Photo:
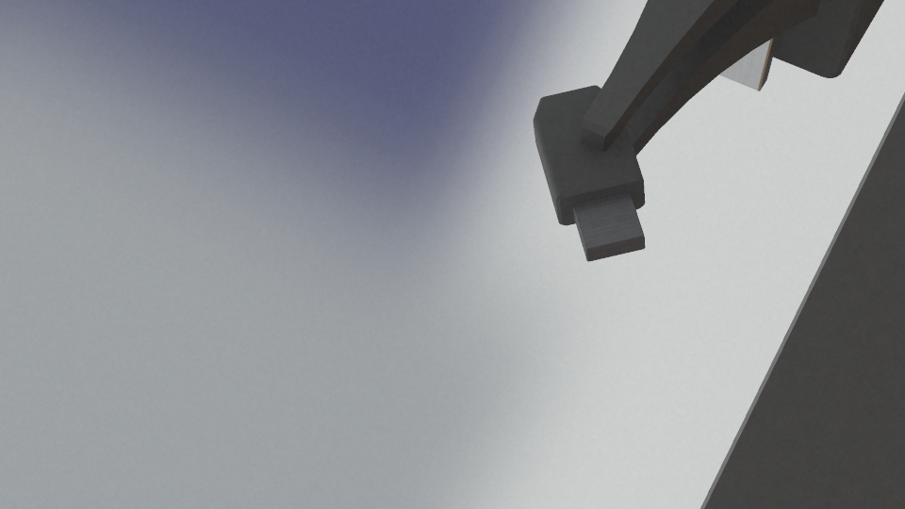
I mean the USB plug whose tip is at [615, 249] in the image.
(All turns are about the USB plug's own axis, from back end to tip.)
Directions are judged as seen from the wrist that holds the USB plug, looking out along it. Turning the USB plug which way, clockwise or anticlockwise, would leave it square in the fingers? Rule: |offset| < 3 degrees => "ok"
Anticlockwise
